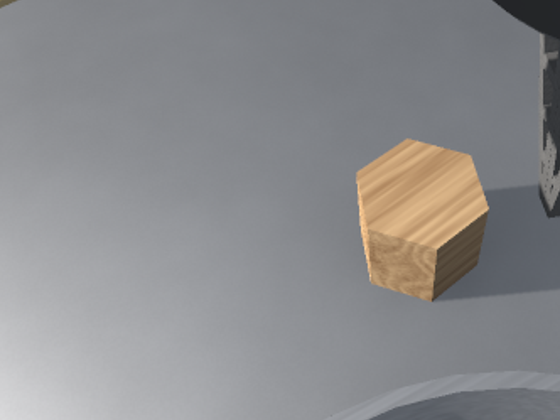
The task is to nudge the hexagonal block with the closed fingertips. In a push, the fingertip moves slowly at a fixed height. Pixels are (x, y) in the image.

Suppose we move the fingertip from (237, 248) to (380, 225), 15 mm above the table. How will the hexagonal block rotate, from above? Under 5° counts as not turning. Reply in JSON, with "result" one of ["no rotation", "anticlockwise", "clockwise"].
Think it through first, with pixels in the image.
In the image, it goes mostly right.
The center of mass is at (419, 221).
The push's line passes through the center of mass.
Pushing right, through the center of mass, slides it with almost no turn.
Answer: {"result": "no rotation"}
